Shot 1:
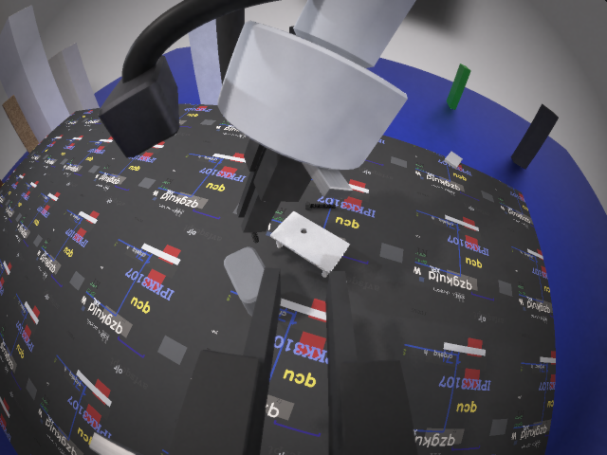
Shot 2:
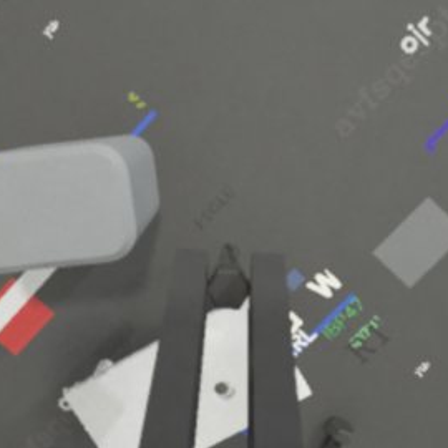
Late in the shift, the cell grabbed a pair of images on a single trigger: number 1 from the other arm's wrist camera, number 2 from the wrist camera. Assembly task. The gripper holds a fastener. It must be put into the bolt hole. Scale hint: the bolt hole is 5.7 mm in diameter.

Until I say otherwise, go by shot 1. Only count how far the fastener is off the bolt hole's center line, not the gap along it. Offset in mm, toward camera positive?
12.8 mm

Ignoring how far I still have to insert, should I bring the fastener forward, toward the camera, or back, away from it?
I should bring it back.

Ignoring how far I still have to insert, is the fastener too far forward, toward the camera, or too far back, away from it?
It's too far forward.

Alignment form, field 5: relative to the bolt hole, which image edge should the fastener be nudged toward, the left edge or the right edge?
Right edge
